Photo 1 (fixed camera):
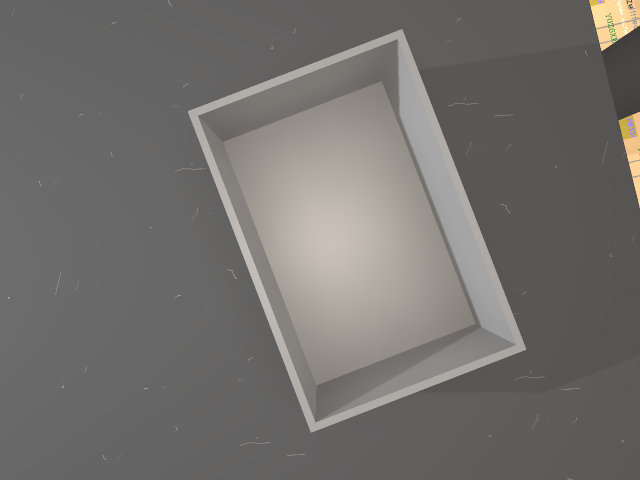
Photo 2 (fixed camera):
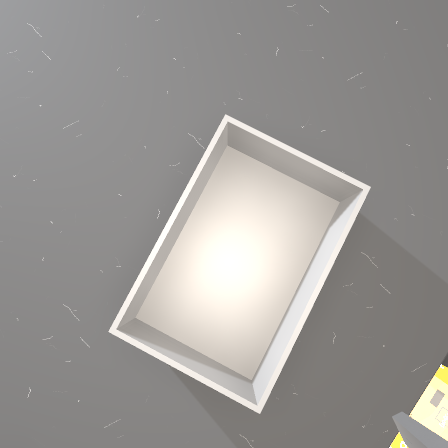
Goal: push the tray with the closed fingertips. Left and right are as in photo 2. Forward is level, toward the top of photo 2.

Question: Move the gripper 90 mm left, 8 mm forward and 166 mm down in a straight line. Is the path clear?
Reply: No
